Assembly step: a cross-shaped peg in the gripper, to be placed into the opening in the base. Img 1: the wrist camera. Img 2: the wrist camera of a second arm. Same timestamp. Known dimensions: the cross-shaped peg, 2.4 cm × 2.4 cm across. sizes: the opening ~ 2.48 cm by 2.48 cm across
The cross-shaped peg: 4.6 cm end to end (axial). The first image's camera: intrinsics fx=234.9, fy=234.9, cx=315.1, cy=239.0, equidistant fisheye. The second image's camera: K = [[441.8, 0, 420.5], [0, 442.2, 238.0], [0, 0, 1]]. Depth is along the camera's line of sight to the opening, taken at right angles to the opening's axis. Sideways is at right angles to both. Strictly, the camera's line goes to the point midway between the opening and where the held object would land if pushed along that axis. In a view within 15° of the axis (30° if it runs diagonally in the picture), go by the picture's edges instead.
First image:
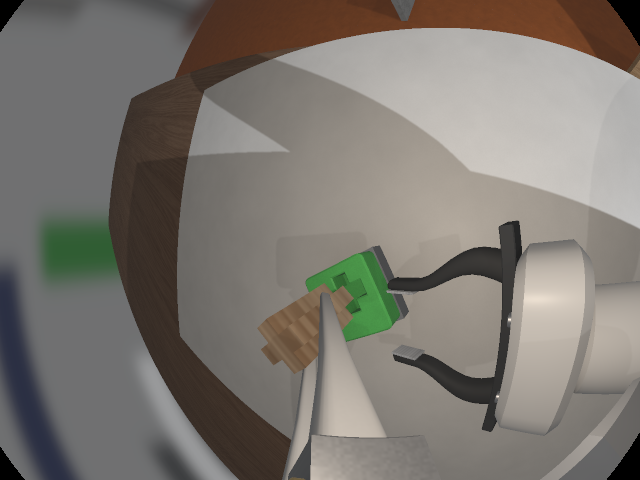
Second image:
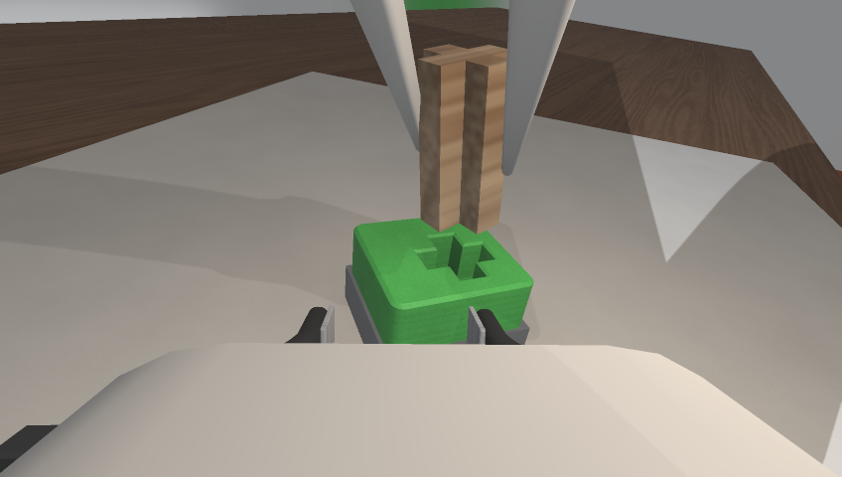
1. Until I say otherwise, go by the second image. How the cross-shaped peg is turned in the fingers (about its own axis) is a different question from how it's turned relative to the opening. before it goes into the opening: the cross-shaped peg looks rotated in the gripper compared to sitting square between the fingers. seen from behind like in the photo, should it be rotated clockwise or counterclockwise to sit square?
counterclockwise

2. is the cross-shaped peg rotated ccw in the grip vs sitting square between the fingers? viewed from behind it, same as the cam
no

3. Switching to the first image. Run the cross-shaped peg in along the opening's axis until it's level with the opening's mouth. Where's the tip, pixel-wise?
(347, 297)

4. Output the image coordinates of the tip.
(333, 304)

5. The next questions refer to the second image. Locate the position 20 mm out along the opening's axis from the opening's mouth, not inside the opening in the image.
(467, 200)

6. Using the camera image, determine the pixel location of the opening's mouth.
(456, 254)

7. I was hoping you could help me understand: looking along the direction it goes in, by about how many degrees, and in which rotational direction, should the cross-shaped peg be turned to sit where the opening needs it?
16° clockwise

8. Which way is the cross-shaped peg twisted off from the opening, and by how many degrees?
Counterclockwise, 16°

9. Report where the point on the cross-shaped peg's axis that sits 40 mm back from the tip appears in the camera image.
(465, 78)

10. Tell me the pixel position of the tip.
(460, 212)

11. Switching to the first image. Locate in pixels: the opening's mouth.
(345, 294)

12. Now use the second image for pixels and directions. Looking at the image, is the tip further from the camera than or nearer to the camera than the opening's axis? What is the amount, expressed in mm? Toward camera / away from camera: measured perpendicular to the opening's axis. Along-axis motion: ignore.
nearer, 1.5 mm

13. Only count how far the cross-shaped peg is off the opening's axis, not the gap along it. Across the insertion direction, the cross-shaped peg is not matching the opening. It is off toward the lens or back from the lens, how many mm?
Toward the lens, 1.5 mm.

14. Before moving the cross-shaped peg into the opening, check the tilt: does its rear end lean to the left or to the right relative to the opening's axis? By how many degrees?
left, 7°

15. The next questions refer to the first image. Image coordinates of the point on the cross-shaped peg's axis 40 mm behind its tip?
(289, 340)

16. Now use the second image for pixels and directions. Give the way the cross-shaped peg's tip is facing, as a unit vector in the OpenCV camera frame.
[0.02, 0.82, 0.57]

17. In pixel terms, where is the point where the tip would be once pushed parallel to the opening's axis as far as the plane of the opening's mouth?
(452, 256)

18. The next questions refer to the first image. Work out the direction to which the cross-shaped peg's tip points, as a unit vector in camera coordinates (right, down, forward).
[0.51, -0.15, 0.85]

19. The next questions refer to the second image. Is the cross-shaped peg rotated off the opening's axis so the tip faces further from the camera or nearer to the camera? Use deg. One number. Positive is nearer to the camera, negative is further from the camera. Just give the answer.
-4
